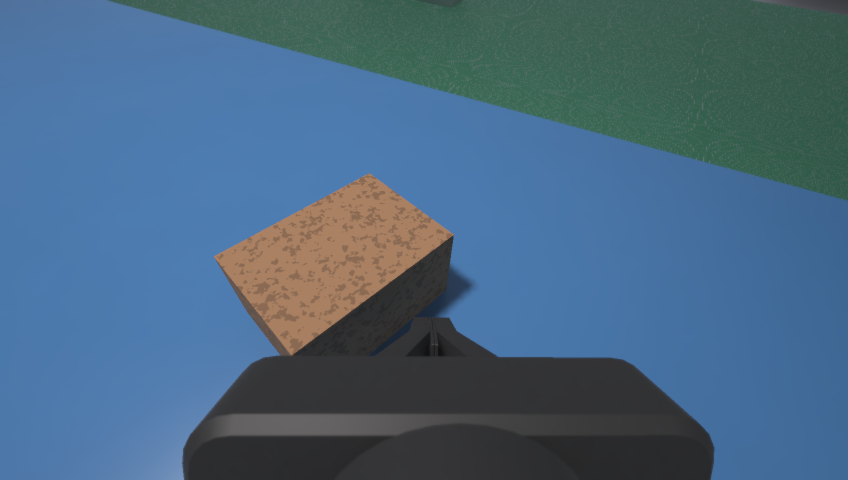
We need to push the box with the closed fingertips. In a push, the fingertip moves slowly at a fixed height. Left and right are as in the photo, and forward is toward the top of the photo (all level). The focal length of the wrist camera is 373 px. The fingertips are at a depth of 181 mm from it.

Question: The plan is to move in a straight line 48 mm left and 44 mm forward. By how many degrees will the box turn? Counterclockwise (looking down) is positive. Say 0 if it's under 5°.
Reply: 0
